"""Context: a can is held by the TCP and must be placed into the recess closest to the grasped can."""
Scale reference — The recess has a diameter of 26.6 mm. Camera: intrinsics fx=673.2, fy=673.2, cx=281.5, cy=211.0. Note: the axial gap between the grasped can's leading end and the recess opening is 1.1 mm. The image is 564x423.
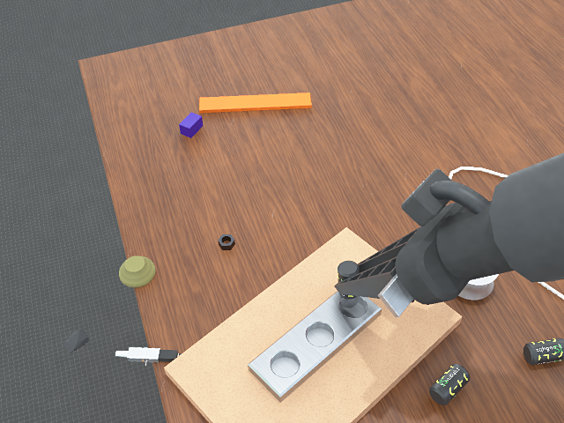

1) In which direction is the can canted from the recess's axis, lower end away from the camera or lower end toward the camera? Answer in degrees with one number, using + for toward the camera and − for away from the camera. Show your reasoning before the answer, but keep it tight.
Lower end at (349, 292)
30 mm back along its center line: (348, 272)
If it were straight, that would be at (350, 274)
The difference has a component of 2.0 px away from the camera
At about 0.85 px/mm, that's 2.0 / 0.85 = 2.4 mm
Its tail end leans asin(2.4 / 30) = 5° that way, so its lower end points toward the camera
Final answer: +5

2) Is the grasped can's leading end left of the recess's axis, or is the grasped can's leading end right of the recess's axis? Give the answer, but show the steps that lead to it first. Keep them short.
Lower end at (349, 292), recess at (353, 306)
Gap along the axis ≈ 1.1 mm
Pushed straight in, it lands at (349, 292)
Its miss has a component of 5.4 px left
Scale that way ≈ 1.02 px/mm
Offset = 5.4 / 1.02 = 5.3 mm
Final answer: left

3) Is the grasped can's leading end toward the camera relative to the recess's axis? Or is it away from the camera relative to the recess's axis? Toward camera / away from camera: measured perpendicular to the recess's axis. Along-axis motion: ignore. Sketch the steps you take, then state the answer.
Lower end at (349, 292), recess at (353, 306)
Gap along the axis ≈ 1.1 mm
Pushed straight in, it lands at (349, 292)
Its miss has a component of 12.6 px away from the camera
Scale that way ≈ 0.85 px/mm
Offset = 12.6 / 0.85 = 14.8 mm
Final answer: away

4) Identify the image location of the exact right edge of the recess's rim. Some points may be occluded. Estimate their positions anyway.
(366, 307)

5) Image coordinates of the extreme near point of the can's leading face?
(348, 298)

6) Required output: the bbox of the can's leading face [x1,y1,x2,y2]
[340, 285, 357, 298]

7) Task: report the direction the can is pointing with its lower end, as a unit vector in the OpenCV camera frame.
[0.09, 0.71, 0.69]
